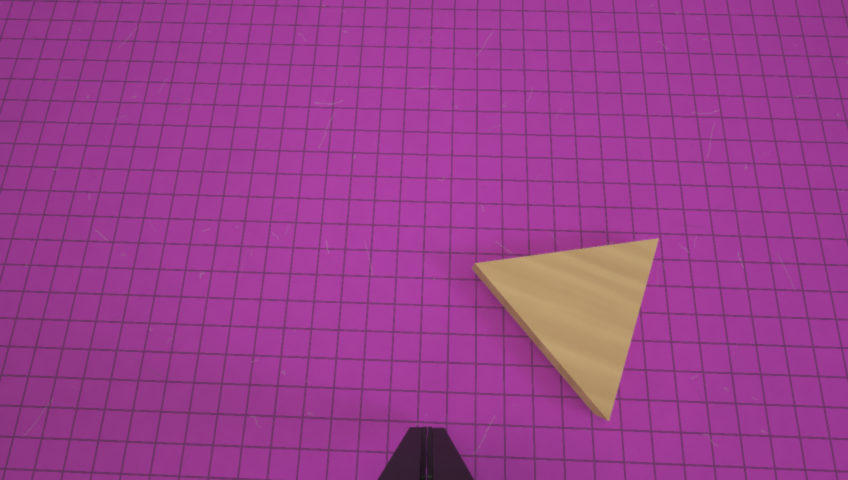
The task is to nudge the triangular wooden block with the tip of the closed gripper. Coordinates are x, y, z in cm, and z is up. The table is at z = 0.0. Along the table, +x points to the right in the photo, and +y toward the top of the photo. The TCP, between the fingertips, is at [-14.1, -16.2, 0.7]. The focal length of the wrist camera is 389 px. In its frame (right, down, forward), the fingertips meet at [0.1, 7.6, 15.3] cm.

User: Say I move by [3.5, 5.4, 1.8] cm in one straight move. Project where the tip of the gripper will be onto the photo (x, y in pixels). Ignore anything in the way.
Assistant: [518, 288]

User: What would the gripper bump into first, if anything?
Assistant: Nothing

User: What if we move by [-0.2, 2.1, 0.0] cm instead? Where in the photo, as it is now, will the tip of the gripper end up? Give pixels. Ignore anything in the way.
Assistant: [420, 375]

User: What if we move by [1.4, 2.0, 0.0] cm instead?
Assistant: [462, 378]
